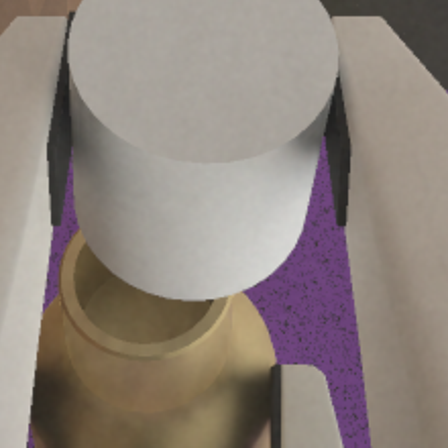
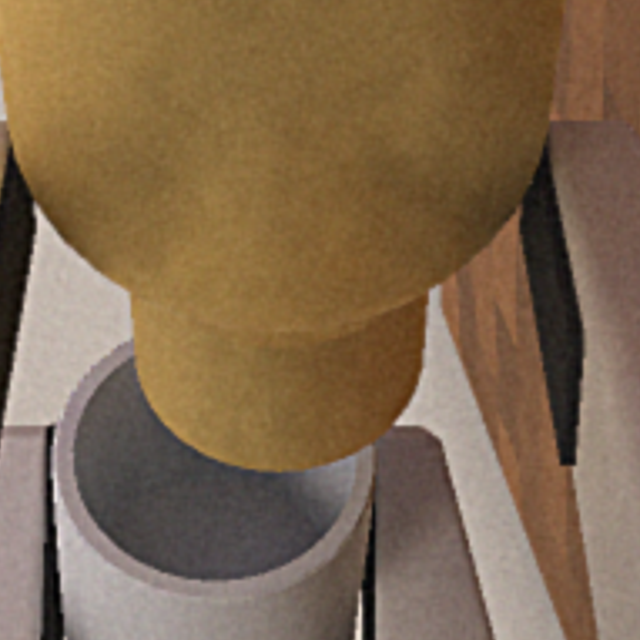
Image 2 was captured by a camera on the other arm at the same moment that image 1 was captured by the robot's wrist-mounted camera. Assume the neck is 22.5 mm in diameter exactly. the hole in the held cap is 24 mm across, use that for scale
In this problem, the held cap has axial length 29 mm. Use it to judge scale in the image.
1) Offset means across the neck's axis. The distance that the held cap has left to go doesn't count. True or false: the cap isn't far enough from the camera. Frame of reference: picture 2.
False
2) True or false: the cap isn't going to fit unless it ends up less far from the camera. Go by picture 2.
True
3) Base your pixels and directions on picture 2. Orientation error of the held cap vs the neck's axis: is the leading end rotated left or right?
Right
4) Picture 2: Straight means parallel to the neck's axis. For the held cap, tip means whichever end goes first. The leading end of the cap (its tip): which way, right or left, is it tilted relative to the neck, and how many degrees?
Right, 2°
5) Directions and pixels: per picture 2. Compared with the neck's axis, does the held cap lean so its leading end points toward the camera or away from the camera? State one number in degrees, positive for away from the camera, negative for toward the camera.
0
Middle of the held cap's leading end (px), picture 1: (190, 193)
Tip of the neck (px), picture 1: (146, 274)
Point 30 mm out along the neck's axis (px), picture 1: (141, 151)
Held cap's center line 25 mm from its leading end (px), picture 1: (201, 71)
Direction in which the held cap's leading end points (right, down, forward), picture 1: [-0.05, 0.64, 0.77]
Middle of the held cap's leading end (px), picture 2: (215, 452)
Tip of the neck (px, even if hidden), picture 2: (279, 348)
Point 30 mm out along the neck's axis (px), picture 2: (280, 540)
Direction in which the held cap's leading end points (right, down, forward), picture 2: [0.04, -0.66, -0.75]
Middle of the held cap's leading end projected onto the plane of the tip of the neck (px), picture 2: (209, 331)
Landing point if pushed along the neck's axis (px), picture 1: (189, 264)
